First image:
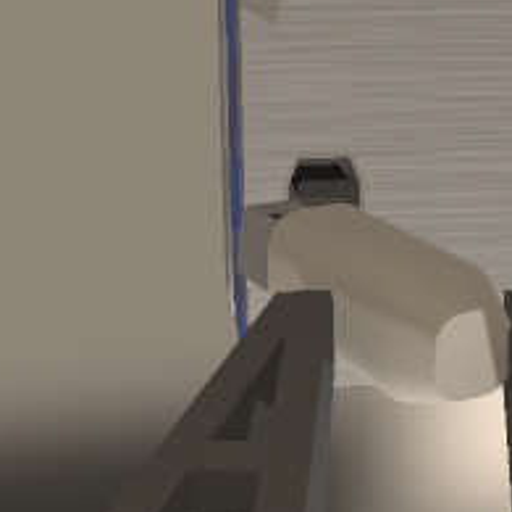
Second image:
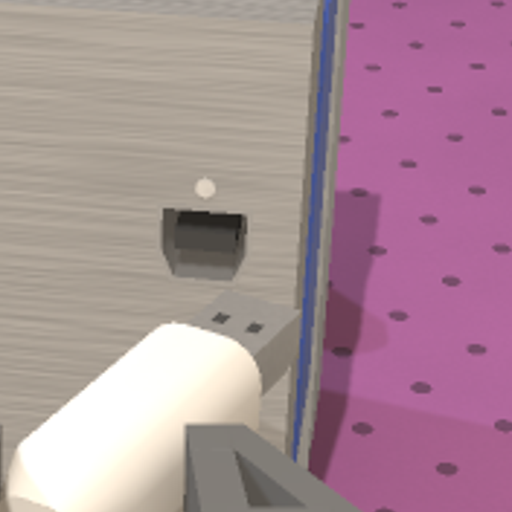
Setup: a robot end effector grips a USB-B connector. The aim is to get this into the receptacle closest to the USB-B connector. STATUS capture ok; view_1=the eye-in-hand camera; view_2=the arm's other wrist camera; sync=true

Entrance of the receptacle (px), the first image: (324, 190)
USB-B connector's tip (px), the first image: (270, 234)
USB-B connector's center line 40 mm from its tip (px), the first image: (465, 350)
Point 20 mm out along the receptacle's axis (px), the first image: (344, 226)
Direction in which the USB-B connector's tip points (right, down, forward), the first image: [-0.51, -0.32, 0.80]
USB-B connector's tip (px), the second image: (262, 332)
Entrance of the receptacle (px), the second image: (203, 245)
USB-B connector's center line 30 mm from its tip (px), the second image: (105, 477)
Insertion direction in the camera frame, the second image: [0.17, -0.55, 0.82]
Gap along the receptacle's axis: 18 mm
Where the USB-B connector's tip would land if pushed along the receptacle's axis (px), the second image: (280, 243)
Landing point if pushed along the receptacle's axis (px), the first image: (260, 201)
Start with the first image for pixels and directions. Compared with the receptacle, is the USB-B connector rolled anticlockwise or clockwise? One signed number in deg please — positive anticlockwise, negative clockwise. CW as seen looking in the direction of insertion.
0
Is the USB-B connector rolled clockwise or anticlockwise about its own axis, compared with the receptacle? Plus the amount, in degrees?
0 degrees
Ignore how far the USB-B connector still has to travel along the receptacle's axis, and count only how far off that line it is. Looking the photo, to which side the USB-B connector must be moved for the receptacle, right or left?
Right
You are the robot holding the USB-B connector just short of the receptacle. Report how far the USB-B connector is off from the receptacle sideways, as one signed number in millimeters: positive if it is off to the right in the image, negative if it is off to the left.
-8 mm
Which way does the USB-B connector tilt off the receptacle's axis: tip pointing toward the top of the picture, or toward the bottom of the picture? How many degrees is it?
Up, 3 degrees
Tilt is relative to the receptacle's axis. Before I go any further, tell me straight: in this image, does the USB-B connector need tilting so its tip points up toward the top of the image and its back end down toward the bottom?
No
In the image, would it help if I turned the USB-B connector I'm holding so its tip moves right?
Yes
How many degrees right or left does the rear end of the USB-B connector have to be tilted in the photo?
21° left.
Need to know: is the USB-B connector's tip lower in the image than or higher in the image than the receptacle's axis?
Lower
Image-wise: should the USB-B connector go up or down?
Up
